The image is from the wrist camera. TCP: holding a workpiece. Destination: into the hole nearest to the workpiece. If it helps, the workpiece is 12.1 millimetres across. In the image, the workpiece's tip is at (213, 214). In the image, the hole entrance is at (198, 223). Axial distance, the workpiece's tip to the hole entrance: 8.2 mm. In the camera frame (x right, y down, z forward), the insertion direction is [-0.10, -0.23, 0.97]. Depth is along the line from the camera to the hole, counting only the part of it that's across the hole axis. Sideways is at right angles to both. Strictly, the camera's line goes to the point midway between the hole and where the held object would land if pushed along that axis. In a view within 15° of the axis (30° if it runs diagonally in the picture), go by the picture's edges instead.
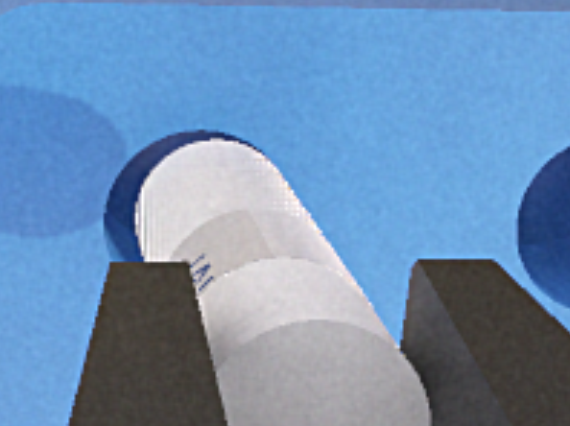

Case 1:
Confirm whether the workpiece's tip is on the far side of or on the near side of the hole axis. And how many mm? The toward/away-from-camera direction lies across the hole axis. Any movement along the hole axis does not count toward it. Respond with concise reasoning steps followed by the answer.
Tip at (213, 214), hole at (198, 223)
Gap along the axis ≈ 8.2 mm
Pushed straight in, it lands at (202, 187)
Its miss has a component of 32.0 px to the near side
Scale that way ≈ 11.76 px/mm
Offset = 32.0 / 11.76 = 2.7 mm
Answer: near side, 2.7 mm
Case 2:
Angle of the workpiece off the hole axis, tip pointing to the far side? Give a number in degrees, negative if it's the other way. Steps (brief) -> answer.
Tip at (213, 214)
30 mm back along its center line: (268, 335)
If it were straight, that would be at (267, 348)
The difference has a component of 12.1 px to the near side
At about 15.72 px/mm, that's 12.1 / 15.72 = 0.8 mm
Its tail end leans asin(0.8 / 30) = 2° that way, so its tip points to the far side
Answer: 2
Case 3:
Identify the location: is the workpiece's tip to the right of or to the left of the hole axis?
right
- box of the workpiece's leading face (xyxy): [143, 145, 282, 281]
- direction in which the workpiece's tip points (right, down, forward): [-0.10, -0.21, 0.97]
